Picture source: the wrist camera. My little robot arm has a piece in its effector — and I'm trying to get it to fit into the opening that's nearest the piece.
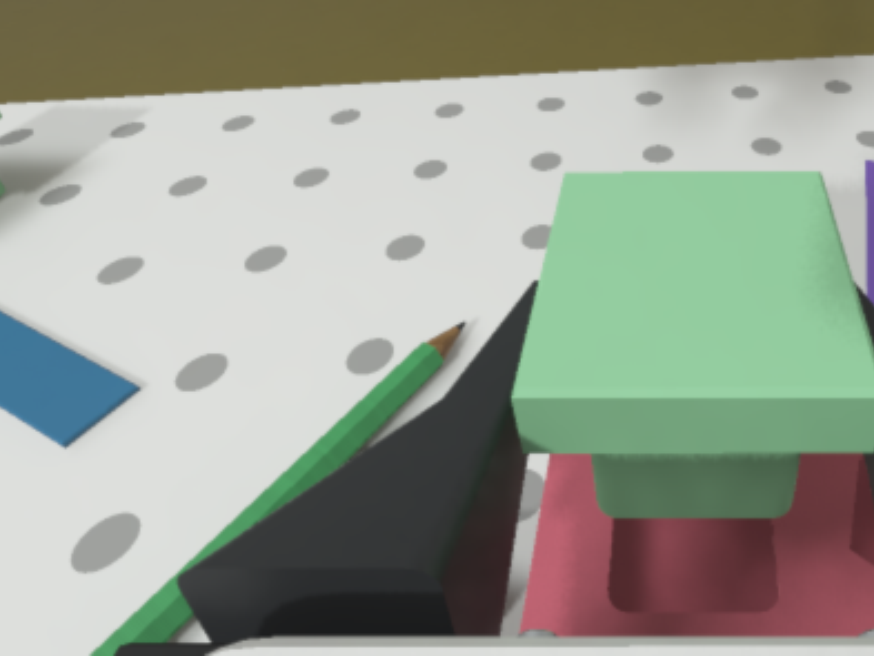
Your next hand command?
It's lined up and straight, so guide it straight in.
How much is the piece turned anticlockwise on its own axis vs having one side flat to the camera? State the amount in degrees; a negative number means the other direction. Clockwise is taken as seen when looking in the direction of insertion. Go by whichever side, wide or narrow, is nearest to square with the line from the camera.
2
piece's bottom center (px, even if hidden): [693, 429]
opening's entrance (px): [692, 521]
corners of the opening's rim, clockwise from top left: [618, 447], [763, 446], [782, 612], [605, 612]
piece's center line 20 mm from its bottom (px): [694, 366]
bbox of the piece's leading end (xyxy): [600, 358, 789, 515]
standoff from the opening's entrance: 37 mm
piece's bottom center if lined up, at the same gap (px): [693, 429]
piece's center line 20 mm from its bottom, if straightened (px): [694, 366]
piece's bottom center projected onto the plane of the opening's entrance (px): [691, 521]
